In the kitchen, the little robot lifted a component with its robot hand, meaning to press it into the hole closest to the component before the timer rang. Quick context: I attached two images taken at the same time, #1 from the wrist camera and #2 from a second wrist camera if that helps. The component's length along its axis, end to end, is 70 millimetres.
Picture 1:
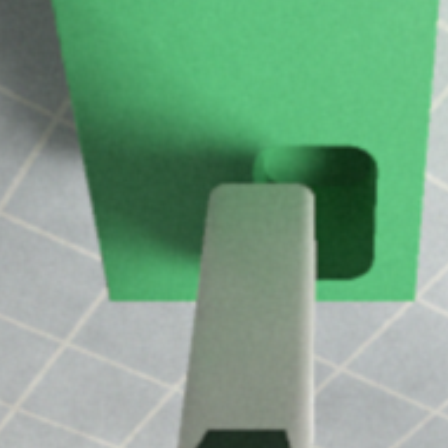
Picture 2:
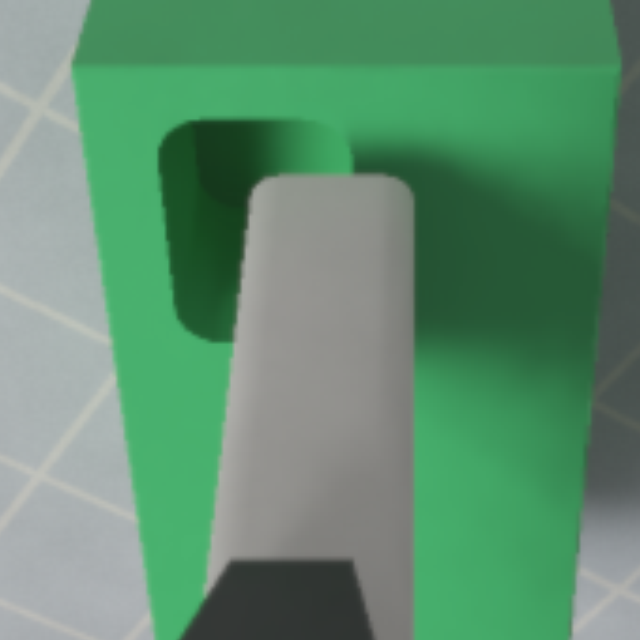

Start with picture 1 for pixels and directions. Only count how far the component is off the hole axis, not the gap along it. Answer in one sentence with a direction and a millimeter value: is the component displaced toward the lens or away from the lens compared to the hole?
It is displaced 1 mm away from the lens.

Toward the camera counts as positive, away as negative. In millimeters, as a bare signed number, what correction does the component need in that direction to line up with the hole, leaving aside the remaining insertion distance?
1

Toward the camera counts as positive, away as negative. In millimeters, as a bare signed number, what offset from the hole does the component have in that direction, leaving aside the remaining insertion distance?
-1

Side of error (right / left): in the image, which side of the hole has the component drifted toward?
Left

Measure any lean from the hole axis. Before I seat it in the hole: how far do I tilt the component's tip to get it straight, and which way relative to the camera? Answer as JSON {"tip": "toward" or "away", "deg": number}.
{"tip": "toward", "deg": 2.3}
